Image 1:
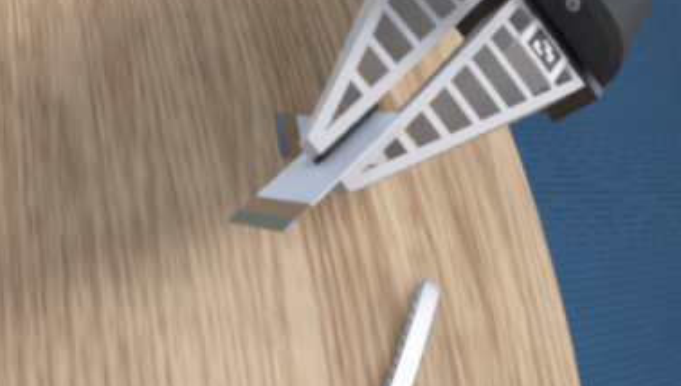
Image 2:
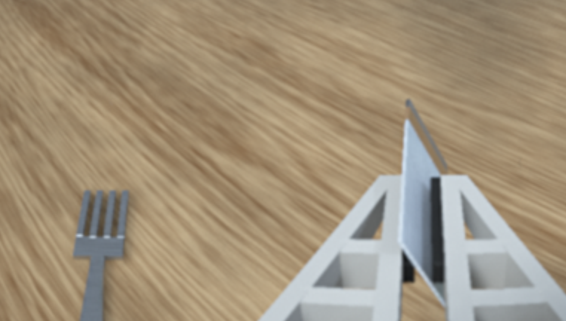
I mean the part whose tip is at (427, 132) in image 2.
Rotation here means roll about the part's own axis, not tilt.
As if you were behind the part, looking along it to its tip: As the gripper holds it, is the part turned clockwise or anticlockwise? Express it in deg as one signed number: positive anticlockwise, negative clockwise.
26.5
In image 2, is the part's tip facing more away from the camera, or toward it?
Away
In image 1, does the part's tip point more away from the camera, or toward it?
Toward
